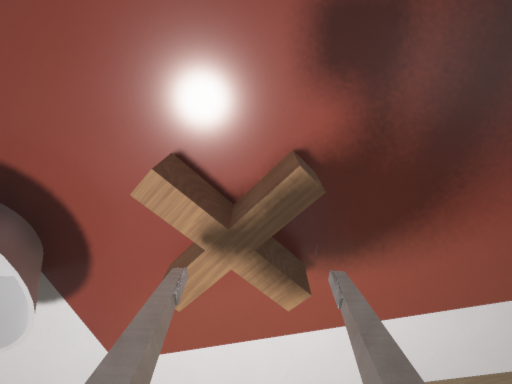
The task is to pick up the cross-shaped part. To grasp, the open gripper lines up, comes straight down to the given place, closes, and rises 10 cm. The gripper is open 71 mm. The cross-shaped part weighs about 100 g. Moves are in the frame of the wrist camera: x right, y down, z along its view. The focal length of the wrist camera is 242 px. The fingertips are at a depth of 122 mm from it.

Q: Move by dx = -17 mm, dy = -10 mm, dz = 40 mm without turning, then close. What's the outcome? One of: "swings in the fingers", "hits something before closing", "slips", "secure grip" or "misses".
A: secure grip

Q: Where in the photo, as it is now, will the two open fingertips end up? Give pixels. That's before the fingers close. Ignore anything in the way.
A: [179, 238] and [285, 239]

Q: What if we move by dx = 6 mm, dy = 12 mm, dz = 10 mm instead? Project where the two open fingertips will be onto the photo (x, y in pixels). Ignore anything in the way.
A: [203, 287] and [334, 290]

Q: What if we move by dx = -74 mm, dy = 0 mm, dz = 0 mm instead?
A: [40, 272] and [180, 274]
